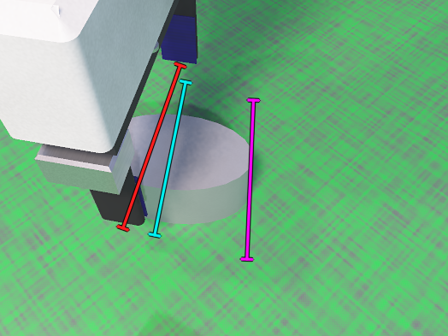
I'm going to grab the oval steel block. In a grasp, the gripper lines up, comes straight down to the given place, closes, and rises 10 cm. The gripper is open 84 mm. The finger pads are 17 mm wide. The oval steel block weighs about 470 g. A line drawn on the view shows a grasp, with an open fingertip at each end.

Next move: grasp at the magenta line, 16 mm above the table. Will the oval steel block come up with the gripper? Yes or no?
No
